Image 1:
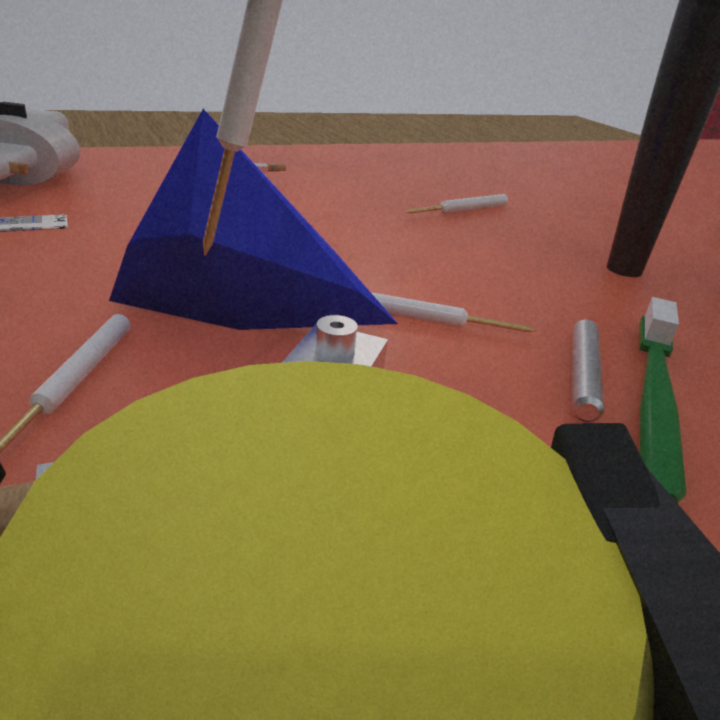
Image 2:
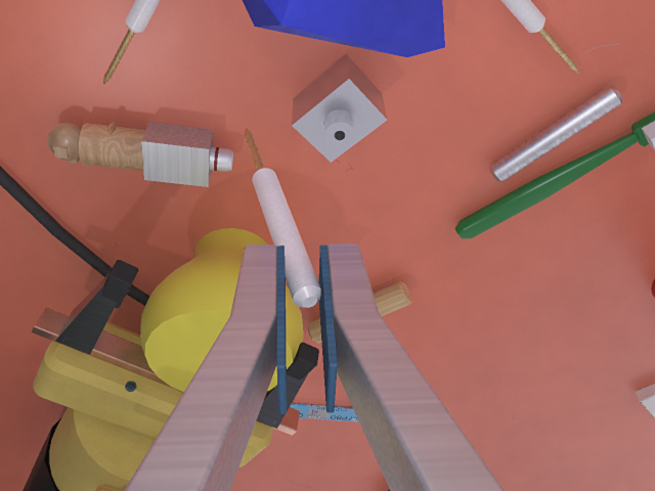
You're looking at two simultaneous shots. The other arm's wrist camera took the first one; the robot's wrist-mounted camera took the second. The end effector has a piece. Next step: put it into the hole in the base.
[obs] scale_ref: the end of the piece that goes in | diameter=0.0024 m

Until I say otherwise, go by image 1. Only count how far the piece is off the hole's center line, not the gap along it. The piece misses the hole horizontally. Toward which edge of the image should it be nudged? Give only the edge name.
right
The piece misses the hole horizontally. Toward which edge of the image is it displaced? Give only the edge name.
left
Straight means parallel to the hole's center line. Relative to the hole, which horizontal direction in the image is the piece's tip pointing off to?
Left
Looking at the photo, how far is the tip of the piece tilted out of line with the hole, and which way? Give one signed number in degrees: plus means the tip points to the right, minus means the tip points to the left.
-14°
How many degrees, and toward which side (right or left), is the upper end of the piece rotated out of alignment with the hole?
14° to the right
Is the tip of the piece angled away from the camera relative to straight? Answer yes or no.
no
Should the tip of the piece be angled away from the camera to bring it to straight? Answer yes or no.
yes
